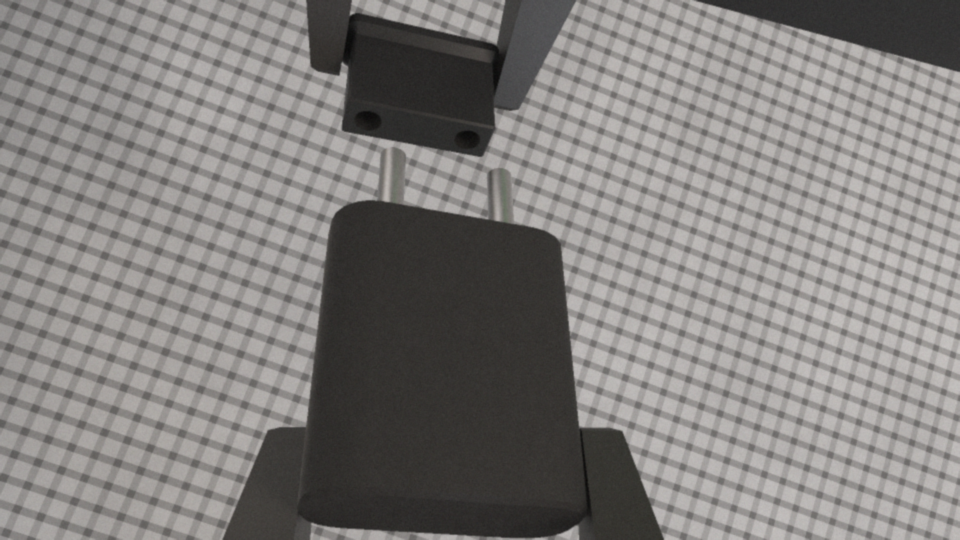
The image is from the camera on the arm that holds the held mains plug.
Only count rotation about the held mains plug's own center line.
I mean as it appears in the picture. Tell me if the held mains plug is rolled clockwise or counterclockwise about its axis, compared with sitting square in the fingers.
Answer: clockwise
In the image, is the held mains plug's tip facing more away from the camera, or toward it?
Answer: away
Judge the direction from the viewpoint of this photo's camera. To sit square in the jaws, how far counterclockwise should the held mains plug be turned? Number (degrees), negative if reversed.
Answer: 15
